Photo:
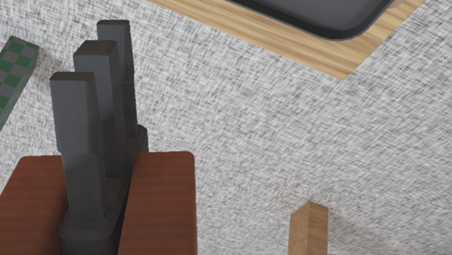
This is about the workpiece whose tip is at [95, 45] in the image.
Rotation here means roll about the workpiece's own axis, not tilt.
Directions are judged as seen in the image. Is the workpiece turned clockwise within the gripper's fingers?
Yes

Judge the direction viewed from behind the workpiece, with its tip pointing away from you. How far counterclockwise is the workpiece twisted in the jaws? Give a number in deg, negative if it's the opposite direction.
5
